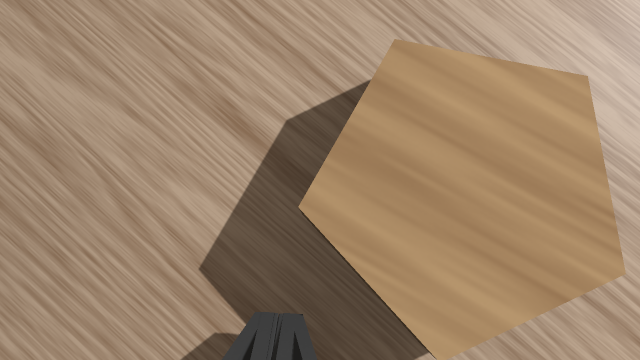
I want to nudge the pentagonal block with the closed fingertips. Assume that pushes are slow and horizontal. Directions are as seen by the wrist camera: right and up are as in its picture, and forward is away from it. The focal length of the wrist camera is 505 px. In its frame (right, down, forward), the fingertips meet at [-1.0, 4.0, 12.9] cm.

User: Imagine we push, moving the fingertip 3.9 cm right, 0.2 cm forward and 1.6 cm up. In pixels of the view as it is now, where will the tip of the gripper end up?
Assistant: [431, 273]

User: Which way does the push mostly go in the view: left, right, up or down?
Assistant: right

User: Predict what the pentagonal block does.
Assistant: It slides, and turns counterclockwise by about 20° (seen from above).

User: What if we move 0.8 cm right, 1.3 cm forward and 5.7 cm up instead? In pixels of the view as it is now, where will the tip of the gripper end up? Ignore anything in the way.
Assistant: [310, 120]

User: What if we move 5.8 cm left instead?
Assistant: [49, 338]
